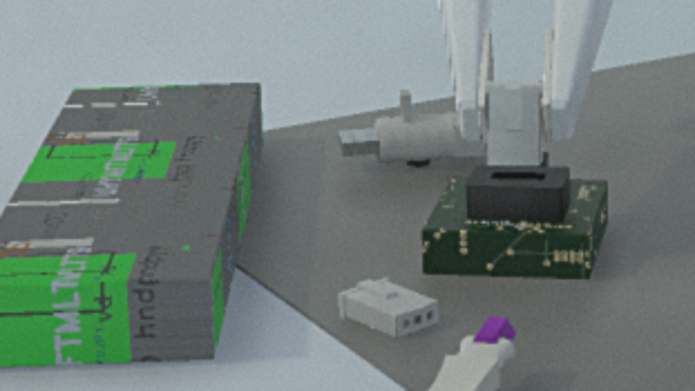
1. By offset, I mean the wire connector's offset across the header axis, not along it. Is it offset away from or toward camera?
Toward

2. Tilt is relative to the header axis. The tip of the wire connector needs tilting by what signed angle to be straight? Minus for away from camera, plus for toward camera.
-4°
